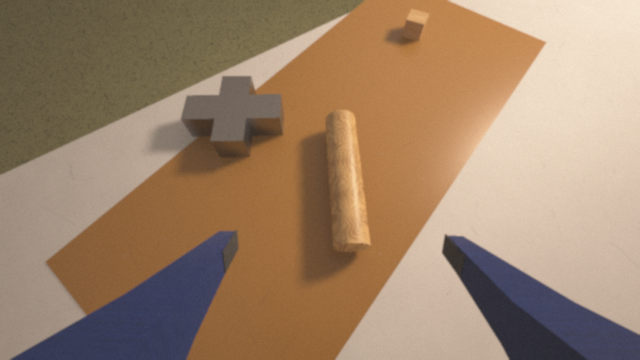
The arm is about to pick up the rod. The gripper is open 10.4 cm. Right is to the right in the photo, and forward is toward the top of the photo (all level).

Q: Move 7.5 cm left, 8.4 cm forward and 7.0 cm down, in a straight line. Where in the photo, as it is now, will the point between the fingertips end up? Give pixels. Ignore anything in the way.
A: (244, 165)

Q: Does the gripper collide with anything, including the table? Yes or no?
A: No
